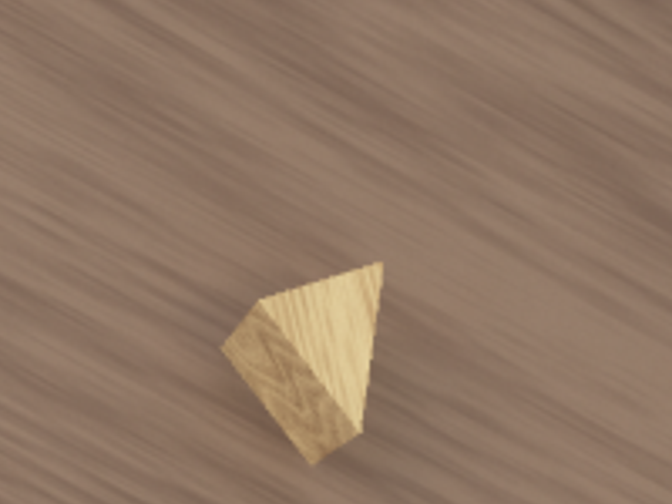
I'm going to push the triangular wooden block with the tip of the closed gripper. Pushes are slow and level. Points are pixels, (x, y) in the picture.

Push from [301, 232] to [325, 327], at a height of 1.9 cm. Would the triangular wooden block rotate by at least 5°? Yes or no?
Yes
